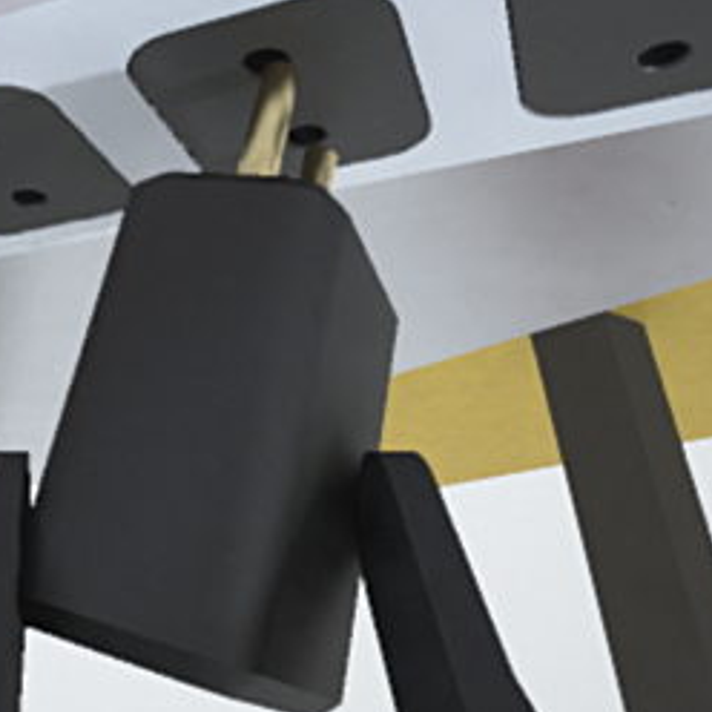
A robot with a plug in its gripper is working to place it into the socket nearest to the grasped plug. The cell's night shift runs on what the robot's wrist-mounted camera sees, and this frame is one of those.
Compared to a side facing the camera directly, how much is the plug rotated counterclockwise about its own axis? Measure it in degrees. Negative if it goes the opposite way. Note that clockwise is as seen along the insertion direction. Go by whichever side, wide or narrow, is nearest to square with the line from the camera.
21
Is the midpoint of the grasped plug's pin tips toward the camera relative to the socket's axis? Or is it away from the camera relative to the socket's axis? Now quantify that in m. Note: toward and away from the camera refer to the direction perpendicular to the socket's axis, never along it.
Away, 0.0007 m
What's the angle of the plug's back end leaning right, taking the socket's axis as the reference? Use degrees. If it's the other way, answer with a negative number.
-17
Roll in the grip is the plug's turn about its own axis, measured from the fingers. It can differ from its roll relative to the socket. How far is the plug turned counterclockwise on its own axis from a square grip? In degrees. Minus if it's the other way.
26
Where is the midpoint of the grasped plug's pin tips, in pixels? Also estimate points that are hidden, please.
(303, 112)
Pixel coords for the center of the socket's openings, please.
(286, 102)
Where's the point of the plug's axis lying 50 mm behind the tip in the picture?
(213, 517)
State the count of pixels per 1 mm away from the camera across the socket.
4.2
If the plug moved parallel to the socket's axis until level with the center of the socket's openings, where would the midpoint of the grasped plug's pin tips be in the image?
(302, 103)
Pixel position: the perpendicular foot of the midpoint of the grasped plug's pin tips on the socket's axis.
(287, 111)
